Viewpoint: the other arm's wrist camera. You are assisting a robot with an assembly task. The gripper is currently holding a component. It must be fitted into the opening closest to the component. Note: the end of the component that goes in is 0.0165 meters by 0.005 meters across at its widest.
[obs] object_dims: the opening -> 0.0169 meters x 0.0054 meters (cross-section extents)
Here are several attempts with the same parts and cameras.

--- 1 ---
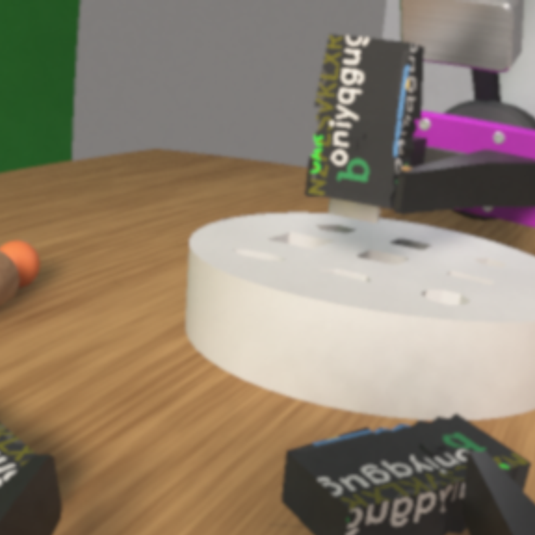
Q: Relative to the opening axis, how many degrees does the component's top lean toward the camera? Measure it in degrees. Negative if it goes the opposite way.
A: 0
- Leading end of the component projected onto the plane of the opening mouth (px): (348, 274)

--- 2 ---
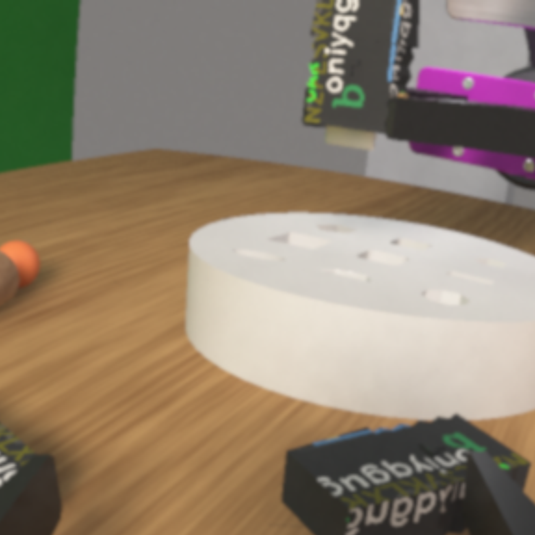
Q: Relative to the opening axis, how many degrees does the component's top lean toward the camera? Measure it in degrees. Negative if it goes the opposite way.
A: 0
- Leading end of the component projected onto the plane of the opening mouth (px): (336, 271)

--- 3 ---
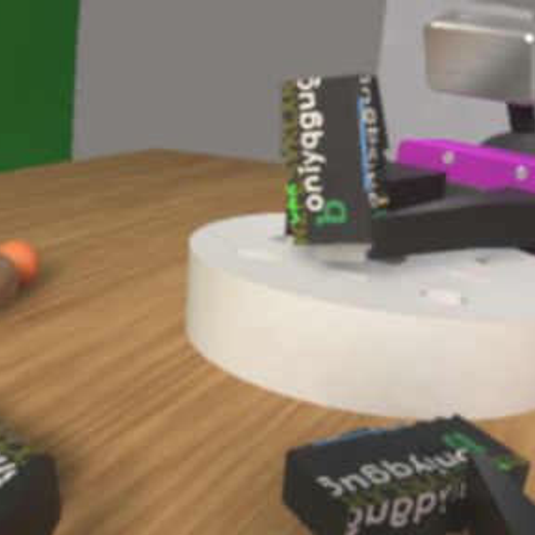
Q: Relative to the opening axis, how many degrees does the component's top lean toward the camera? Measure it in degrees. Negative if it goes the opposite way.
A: -4
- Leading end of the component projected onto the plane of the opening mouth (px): (341, 278)
